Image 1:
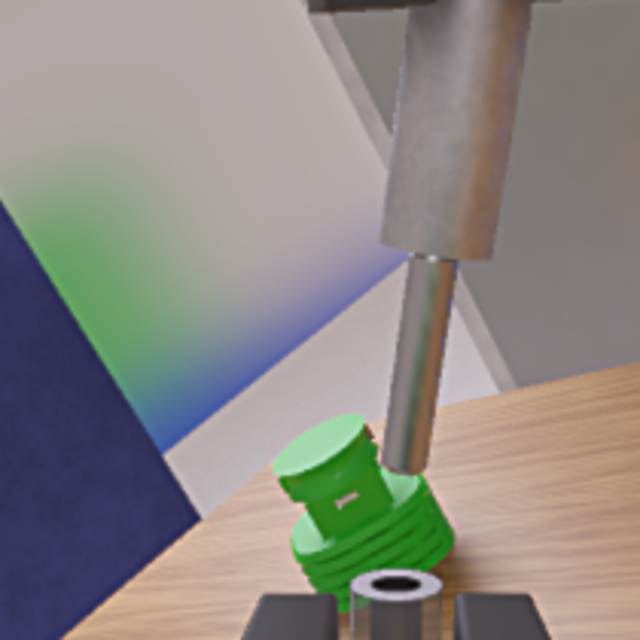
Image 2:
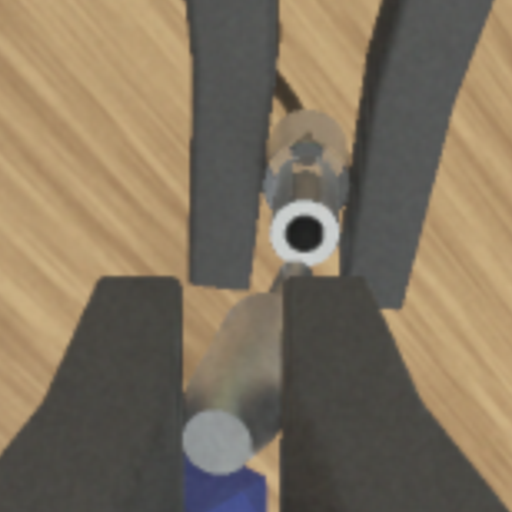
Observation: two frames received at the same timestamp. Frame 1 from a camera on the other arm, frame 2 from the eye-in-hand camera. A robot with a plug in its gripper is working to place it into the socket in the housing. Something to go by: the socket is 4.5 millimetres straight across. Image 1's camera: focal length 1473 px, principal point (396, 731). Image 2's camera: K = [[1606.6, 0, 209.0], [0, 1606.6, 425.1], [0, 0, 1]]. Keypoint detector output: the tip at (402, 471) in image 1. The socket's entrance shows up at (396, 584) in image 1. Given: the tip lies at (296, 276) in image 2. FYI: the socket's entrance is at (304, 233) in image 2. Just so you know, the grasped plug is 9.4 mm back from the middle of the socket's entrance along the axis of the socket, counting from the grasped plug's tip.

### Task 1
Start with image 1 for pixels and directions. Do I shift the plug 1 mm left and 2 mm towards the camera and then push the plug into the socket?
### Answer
No. Tilt the plug's back end 8 degrees left, pivoting on its tip. Then make that move, and push it straight in.

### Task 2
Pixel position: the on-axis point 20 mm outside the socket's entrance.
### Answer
(396, 347)

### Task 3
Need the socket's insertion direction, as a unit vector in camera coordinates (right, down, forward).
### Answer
[0.00, 0.90, 0.43]

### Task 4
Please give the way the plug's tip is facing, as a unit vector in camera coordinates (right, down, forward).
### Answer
[-0.14, 0.90, 0.41]

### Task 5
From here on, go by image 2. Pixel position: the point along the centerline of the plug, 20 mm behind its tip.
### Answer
(264, 343)

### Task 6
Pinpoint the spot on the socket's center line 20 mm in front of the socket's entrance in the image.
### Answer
(302, 295)

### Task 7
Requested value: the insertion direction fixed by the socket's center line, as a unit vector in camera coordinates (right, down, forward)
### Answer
[0.06, -0.42, 0.91]

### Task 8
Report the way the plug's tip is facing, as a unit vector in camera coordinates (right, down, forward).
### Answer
[0.21, -0.41, 0.89]

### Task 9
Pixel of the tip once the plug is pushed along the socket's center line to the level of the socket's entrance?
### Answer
(297, 248)

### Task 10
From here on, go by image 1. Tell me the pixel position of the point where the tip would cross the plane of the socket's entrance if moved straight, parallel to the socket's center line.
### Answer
(402, 578)

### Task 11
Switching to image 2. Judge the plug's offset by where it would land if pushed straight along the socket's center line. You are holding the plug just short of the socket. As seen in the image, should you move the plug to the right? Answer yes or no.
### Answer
Yes

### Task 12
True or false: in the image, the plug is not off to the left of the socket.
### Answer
False
